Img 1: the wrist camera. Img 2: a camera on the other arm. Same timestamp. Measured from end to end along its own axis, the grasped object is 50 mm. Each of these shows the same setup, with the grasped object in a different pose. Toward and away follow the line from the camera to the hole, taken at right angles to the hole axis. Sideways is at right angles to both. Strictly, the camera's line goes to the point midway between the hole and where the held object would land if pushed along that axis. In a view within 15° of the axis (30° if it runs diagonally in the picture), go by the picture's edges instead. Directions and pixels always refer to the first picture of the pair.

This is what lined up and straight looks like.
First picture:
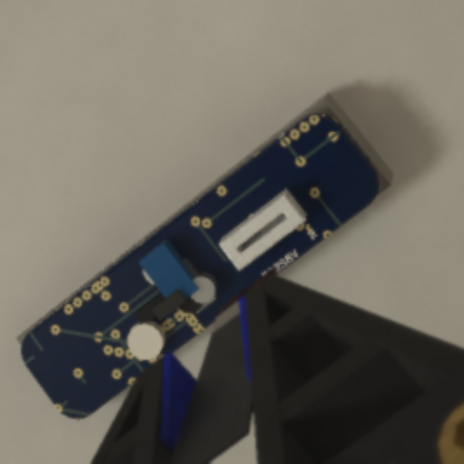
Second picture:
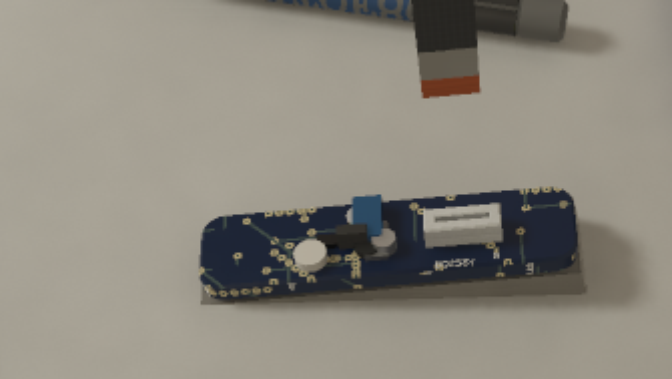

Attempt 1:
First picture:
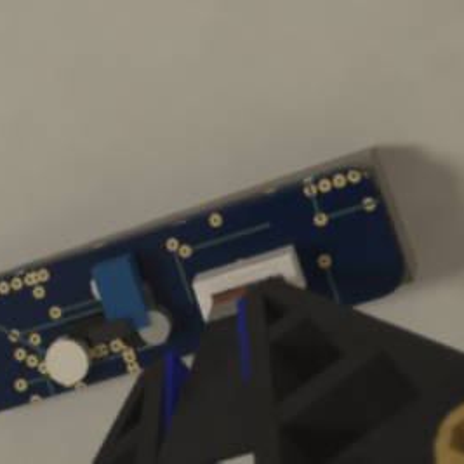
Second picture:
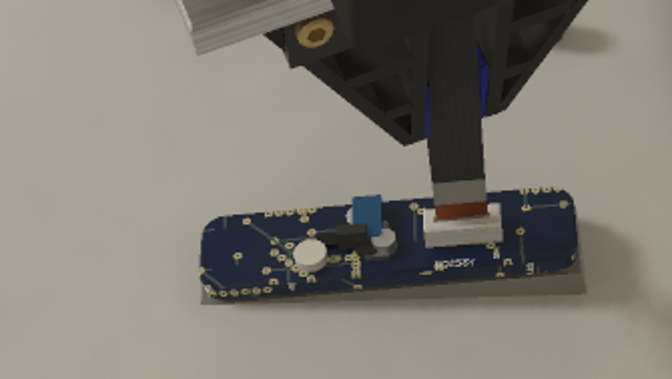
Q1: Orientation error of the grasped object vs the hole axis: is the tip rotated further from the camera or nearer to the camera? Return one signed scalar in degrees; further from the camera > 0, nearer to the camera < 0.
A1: 0
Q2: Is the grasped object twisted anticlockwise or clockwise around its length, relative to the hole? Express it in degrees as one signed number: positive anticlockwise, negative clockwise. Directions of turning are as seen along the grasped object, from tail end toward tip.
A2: 0

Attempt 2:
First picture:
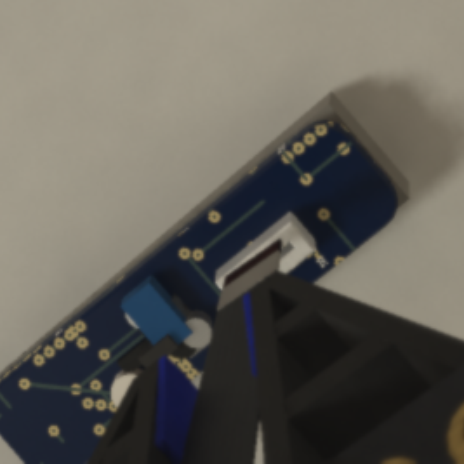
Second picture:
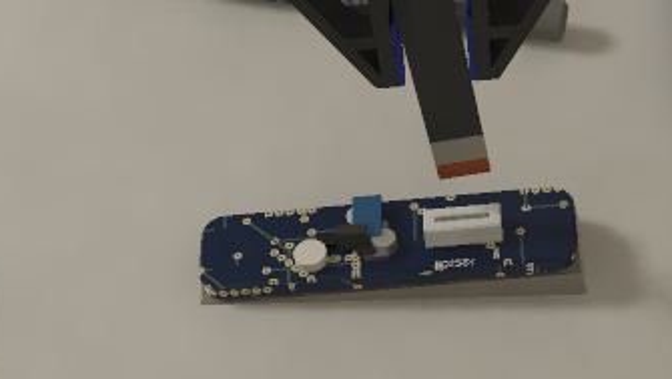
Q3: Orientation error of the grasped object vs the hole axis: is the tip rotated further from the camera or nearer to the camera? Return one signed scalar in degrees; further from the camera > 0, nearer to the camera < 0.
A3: -5
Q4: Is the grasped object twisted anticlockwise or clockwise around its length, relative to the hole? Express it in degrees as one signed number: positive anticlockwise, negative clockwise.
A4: -2

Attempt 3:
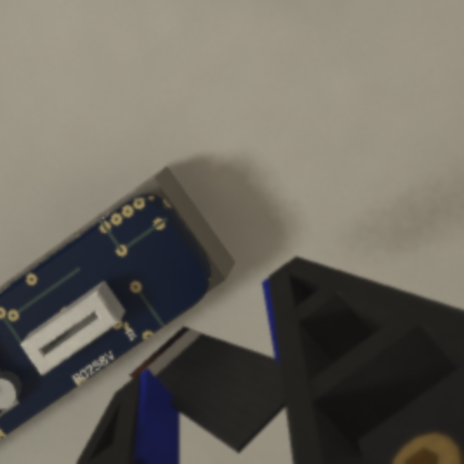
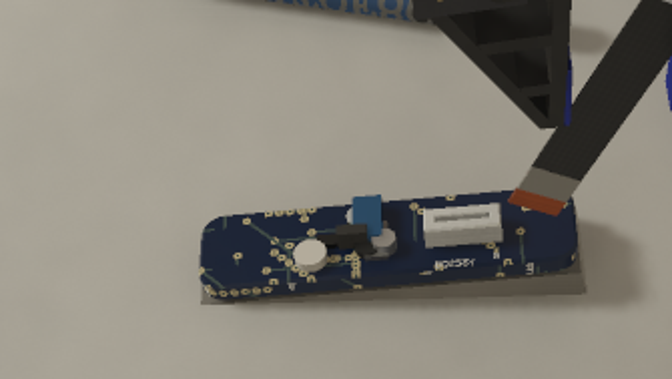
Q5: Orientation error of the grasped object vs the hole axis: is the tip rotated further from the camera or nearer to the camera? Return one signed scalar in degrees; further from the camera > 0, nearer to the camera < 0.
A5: 25
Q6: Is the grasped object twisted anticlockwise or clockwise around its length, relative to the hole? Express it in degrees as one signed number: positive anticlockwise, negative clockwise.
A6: 1
